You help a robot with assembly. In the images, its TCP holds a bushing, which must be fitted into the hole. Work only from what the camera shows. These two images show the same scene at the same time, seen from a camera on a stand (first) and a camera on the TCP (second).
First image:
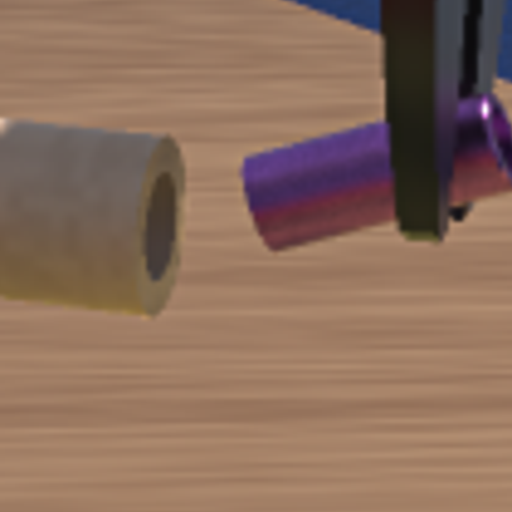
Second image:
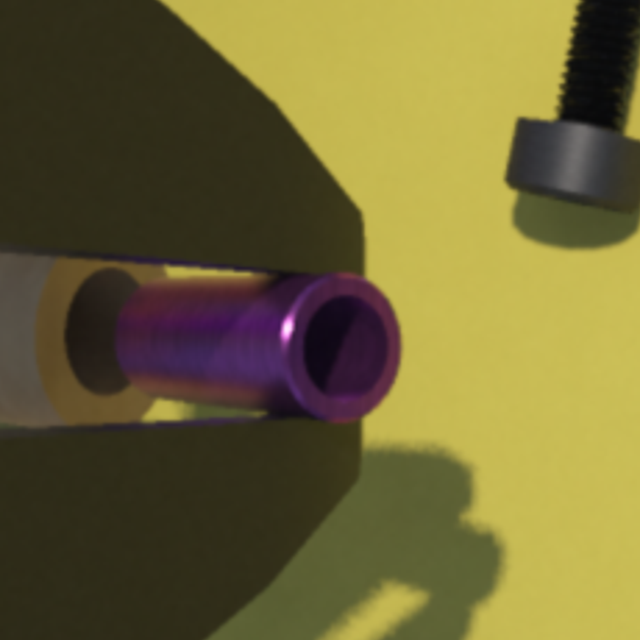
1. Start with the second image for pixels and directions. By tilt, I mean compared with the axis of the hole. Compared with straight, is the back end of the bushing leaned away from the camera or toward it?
Toward the camera
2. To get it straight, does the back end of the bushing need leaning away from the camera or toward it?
Away from the camera
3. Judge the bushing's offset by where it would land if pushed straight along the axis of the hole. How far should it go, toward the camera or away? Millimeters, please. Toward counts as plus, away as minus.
-3.7 mm
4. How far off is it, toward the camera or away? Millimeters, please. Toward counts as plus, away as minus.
+3.7 mm
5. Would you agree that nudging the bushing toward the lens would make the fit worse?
Yes
